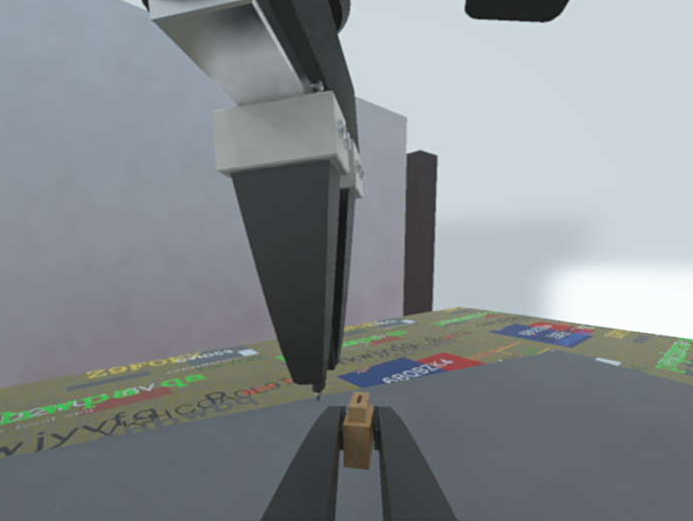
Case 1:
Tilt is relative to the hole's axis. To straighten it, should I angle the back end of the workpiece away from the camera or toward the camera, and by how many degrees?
Away from the camera, 7.5 degrees
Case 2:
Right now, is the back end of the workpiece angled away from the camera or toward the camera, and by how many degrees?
Toward the camera, 7.5 degrees
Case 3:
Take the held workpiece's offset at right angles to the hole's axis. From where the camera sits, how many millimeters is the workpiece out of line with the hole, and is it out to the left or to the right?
14.4 mm, to the left
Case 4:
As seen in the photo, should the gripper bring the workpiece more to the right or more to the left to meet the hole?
It should bring it more to the right.
